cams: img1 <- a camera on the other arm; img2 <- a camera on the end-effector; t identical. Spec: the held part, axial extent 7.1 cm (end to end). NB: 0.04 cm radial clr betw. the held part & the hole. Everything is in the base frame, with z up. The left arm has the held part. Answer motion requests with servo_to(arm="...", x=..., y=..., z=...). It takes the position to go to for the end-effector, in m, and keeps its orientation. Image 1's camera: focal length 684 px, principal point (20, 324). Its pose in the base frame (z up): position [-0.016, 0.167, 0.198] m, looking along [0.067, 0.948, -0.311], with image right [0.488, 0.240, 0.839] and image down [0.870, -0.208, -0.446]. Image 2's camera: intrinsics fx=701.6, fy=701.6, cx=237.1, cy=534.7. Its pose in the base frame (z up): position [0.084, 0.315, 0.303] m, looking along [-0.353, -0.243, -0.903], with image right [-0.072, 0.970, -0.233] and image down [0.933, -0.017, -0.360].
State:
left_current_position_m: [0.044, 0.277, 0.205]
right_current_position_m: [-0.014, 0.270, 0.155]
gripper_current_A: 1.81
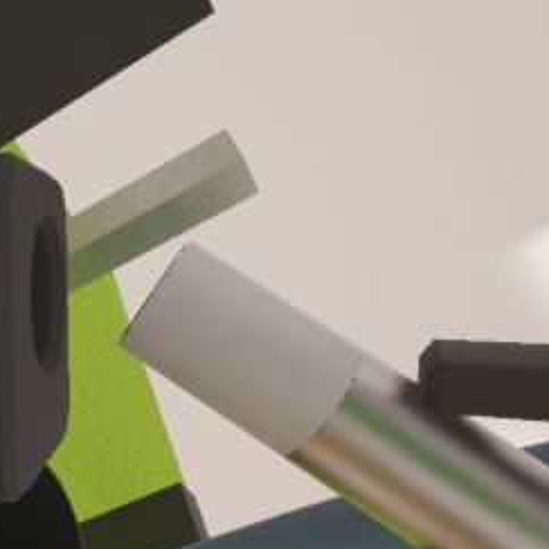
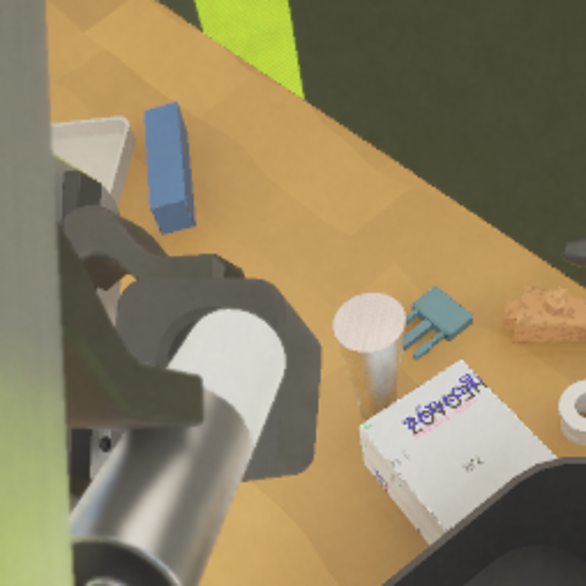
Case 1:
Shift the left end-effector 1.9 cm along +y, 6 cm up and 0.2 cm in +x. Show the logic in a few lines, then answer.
Now at [0.044, 0.277, 0.205]
Move by [0.002, 0.019, 0.060]
x: 0.044 + 0.002 = 0.046
y: 0.277 + 0.019 = 0.296
z: 0.205 + 0.060 = 0.265
Answer: servo_to(arm="left", x=0.046, y=0.296, z=0.265)
